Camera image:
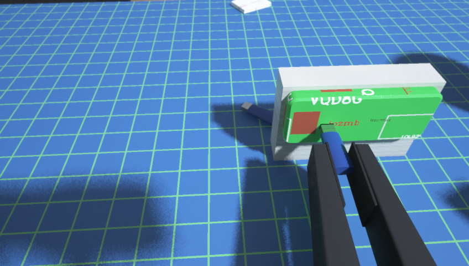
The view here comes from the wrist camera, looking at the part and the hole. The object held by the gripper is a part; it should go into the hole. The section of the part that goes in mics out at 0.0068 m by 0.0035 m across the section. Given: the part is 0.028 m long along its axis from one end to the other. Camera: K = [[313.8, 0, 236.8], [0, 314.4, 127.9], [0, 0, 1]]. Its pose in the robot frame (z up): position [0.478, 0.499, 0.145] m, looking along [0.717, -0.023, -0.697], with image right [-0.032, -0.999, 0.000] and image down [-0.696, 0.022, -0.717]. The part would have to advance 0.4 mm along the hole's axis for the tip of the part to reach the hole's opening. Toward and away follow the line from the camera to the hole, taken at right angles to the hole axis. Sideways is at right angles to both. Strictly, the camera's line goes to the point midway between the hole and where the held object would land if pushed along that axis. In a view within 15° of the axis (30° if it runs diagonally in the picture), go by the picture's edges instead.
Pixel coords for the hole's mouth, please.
(326, 126)
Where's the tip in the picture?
(326, 126)
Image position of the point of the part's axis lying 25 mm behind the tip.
(340, 165)
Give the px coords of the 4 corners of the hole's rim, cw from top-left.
(320, 124), (334, 123), (332, 128), (319, 129)
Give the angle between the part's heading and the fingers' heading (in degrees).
2.8°
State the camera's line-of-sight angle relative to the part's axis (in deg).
47.2°
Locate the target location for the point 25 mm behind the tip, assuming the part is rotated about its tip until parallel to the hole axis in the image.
(340, 165)
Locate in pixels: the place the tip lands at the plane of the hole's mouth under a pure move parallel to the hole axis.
(326, 126)
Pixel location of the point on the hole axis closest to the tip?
(326, 126)
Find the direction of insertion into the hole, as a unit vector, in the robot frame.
[1.00, 0.02, 0.00]
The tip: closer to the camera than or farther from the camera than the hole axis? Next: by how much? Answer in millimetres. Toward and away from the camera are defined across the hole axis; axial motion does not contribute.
0.0 mm
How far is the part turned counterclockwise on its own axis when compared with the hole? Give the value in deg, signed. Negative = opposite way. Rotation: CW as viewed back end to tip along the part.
0.0
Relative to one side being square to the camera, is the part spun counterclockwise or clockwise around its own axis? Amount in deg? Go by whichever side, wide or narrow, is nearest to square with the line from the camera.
Clockwise, 24.8°
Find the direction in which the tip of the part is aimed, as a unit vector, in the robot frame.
[1.00, 0.02, 0.00]
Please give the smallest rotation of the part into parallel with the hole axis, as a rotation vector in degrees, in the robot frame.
[0, 0, 0]
